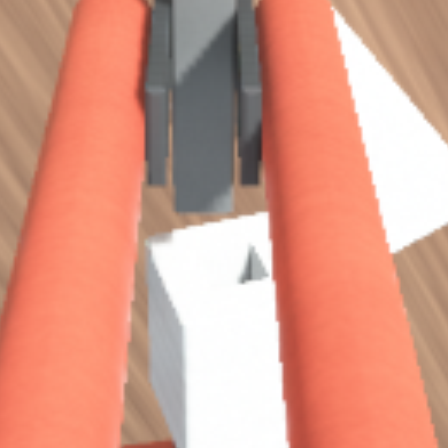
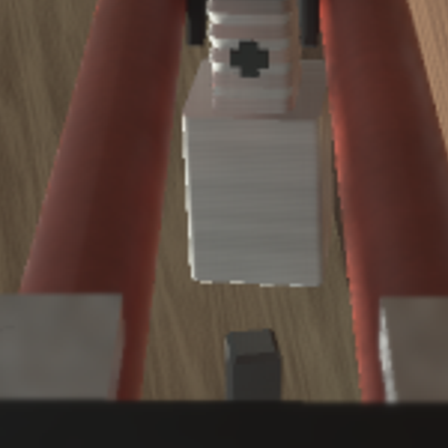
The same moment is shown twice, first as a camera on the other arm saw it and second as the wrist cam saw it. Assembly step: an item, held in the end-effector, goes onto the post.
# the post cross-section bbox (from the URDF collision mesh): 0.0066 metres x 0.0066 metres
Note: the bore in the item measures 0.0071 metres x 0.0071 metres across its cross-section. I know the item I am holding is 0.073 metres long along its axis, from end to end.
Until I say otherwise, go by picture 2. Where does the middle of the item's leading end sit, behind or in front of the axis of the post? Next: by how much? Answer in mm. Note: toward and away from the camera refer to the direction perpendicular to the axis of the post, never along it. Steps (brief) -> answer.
Picture 2: leading end at (264, 248), post at (253, 341)
Picture 1: leading end at (232, 265), post at (203, 199)
Let g be the gap along the axis, d the offset away from picture 2's camera, and s the offset to the right in picture 2
s ≈ 1.3 mm
In picture 2 it looks 11.6 mm out along the axis: 0.81 g + 0.59 d = 11.6
In picture 1 it looks 3.4 mm across the axis (right is positive): 0.98 d - 0.18 s = 3.4
Solving: g = 11.6 mm, d = 3.7 mm
=> behind, 3.7 mm

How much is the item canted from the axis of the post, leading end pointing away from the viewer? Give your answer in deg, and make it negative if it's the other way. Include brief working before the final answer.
If it were straight, the item would be seen about 57° from end-on
It's seen about 57° from end-on
Its rear end leans 57 - 57 = 0°
=> 0

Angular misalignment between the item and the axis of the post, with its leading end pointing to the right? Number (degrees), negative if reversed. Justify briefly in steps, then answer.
Leading end at (264, 248)
30 mm back along its center line: (256, 38)
If it were straight, that would be at (265, 37)
The difference has a component of 9.4 px to the left
At about 8.05 px/mm, that's 9.4 / 8.05 = 1.2 mm
Its rear end leans asin(1.2 / 30) = 2° that way, so its leading end points to the right
=> 2

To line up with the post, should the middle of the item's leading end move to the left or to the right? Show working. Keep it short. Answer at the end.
Leading end at (264, 248), post at (253, 341)
Gap along the axis ≈ 11.7 mm
Pushed straight on, it lands at (263, 324)
Its miss has a component of 10.1 px to the right
Scale that way ≈ 7.57 px/mm
Offset = 10.1 / 7.57 = 1.3 mm
=> left

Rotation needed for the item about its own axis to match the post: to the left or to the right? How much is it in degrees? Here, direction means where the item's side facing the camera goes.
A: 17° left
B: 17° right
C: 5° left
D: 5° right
B

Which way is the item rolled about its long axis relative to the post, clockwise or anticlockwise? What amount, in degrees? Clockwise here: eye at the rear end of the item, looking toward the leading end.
clockwise, 17°
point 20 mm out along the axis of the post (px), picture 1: (203, 328)
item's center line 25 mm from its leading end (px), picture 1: (232, 418)
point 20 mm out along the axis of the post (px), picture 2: (254, 207)
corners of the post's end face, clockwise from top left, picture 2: (230, 331), (269, 327), (277, 352), (236, 356)
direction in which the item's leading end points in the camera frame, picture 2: [0.04, 0.95, 0.31]
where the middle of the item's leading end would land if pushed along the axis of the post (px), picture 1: (233, 187)
